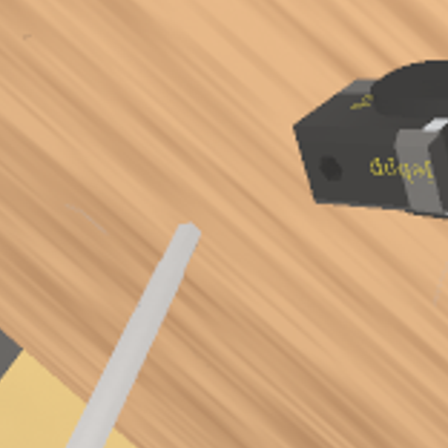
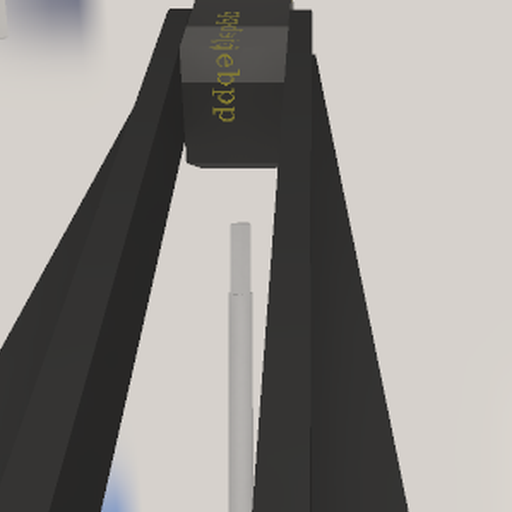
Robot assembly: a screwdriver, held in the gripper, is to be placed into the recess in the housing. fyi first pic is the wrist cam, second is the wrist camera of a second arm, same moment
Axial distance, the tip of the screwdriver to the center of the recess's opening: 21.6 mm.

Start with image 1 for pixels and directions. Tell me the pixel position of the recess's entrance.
(330, 168)
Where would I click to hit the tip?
(188, 233)
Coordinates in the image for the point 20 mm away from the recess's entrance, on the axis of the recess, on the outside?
(234, 242)
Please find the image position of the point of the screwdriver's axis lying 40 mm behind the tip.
(100, 414)
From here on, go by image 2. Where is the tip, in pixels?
(240, 223)
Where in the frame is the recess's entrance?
(244, 107)
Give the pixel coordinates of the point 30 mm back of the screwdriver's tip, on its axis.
(240, 435)
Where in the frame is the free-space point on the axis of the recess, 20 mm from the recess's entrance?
(248, 236)
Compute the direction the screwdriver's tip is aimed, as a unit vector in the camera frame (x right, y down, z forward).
[-0.01, -1.00, 0.09]
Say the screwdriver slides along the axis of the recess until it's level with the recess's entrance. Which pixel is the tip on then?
(235, 87)
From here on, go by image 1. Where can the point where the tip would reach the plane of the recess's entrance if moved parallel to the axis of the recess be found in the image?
(292, 155)
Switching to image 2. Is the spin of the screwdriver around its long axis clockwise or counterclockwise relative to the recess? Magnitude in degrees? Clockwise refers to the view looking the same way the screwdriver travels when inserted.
Unclear from this view: probably between 14° clockwise and 18° counterclockwise. A closer look or another angle would help.
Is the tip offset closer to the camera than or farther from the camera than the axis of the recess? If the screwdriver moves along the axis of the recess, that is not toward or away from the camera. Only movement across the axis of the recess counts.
Farther
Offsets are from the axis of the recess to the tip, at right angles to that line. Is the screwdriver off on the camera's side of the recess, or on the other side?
the other side
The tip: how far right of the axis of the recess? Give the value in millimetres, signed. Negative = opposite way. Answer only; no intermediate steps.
-1.1
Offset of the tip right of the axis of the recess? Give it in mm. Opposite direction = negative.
-1.1
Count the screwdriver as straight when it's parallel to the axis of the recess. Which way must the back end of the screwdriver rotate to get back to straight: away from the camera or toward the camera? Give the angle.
Away from the camera, 29°
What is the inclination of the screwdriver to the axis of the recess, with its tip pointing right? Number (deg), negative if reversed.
+2
